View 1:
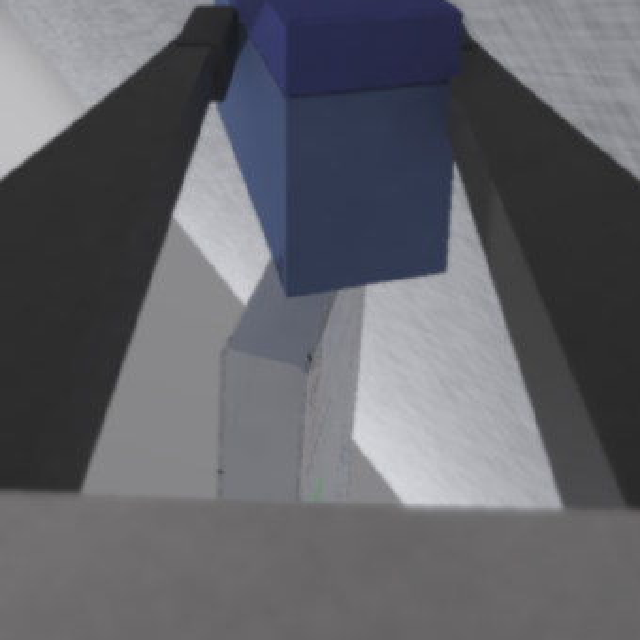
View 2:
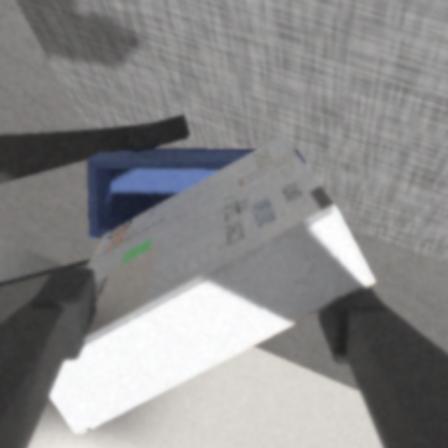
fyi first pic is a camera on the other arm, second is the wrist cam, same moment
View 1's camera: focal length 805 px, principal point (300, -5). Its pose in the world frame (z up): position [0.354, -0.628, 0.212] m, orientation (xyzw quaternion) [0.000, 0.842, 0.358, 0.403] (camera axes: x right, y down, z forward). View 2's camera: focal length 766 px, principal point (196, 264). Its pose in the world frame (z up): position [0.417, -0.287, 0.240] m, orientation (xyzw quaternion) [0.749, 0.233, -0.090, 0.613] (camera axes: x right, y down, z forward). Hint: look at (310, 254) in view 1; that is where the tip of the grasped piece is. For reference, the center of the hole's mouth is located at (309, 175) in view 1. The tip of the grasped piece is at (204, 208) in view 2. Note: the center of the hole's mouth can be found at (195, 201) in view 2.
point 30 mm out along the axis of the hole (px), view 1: (308, 313)
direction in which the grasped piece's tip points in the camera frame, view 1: [0.05, -0.95, -0.31]
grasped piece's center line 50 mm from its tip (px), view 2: (203, 256)
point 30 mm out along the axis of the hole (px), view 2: (188, 219)
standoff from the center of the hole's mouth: 19.5 mm
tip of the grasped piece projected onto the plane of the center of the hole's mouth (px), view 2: (207, 197)
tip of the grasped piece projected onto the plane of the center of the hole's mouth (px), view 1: (311, 165)

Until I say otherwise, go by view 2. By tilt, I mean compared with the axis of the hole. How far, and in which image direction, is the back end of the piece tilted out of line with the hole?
2.3° to the right

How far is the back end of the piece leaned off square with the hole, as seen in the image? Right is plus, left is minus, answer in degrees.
2.3°

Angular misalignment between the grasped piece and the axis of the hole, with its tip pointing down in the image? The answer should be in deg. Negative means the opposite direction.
-2.2

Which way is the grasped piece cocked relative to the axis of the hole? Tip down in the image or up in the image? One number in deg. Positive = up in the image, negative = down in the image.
2.2

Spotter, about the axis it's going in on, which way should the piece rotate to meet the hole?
Clockwise

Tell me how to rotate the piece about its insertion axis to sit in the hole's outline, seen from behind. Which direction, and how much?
Clockwise, 29.9 degrees

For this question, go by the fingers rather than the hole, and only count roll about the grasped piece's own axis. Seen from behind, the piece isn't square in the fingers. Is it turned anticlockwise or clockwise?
anticlockwise

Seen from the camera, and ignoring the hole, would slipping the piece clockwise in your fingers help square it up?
Yes

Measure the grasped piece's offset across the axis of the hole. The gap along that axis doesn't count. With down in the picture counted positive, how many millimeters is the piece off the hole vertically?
-1.2 mm

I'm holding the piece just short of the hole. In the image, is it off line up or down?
up
